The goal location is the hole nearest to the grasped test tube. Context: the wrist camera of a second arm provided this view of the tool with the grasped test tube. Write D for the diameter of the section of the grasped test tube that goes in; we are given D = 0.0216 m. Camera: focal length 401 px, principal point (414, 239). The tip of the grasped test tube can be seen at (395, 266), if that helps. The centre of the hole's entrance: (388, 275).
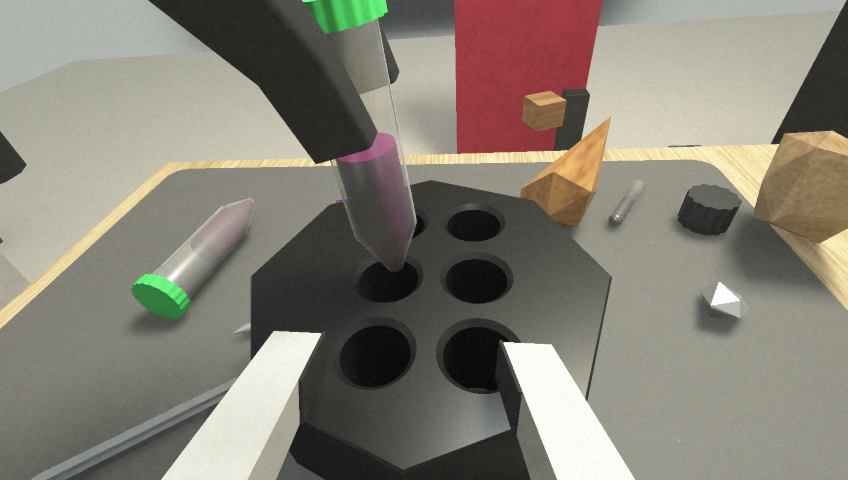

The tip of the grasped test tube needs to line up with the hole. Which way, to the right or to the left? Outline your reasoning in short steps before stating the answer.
Tip at (395, 266), hole at (388, 275)
Gap along the axis ≈ 2.9 mm
Pushed straight in, it lands at (396, 272)
Its miss has a component of 9.0 px to the right
Scale that way ≈ 2.71 px/mm
Offset = 9.0 / 2.71 = 3.3 mm
Final answer: Left
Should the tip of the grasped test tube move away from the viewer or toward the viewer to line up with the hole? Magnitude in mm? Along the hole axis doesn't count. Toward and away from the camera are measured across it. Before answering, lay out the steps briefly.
Tip at (395, 266), hole at (388, 275)
Gap along the axis ≈ 2.9 mm
Pushed straight in, it lands at (396, 272)
Its miss has a component of 1.9 px away from the viewer
Scale that way ≈ 1.89 px/mm
Offset = 1.9 / 1.89 = 1.0 mm
Final answer: Toward, 1.0 mm
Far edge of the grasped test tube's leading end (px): (394, 262)
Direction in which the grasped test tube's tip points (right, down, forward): [0.16, 0.76, 0.63]
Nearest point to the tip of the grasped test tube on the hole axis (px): (387, 270)
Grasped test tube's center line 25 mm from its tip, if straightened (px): (387, 211)
